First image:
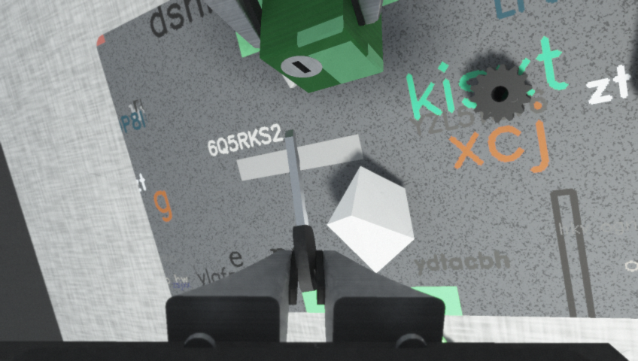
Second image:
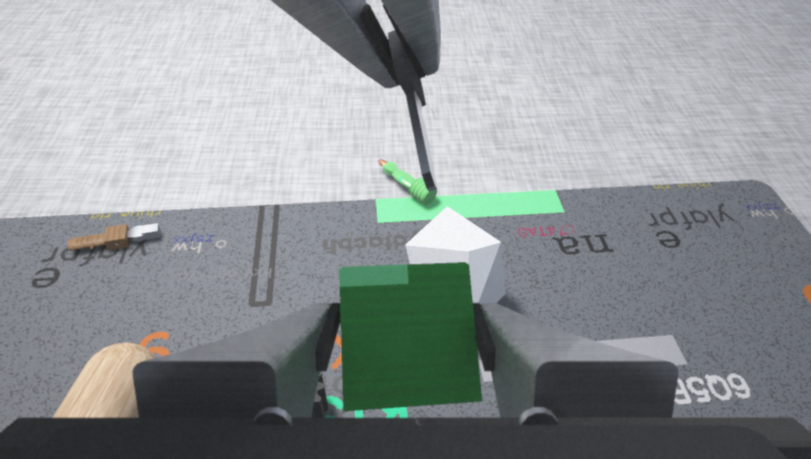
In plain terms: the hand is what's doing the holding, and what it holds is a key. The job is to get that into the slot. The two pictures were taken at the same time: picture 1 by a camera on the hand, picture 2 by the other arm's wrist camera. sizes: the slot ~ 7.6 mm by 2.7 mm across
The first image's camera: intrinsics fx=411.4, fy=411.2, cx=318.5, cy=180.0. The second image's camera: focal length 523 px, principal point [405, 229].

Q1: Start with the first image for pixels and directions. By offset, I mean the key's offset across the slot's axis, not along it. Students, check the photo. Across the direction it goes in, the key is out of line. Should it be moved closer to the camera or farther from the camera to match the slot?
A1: Closer
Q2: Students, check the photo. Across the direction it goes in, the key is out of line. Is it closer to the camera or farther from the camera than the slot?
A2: Farther
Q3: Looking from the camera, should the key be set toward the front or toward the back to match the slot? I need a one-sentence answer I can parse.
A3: It should be set toward the front.
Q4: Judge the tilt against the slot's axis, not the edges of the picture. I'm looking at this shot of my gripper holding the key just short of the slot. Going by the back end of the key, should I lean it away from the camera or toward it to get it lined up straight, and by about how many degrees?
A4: Toward the camera, 4°
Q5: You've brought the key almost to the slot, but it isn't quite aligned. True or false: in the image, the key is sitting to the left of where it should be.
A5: True
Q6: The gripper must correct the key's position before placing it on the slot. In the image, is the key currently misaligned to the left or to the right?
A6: To the left
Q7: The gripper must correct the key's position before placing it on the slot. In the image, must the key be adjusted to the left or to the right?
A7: To the right
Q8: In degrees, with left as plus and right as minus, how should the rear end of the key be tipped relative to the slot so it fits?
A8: +9°
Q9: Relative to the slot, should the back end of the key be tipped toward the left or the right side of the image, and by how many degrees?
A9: Toward the left side, 9 degrees
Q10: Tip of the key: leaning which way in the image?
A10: Left
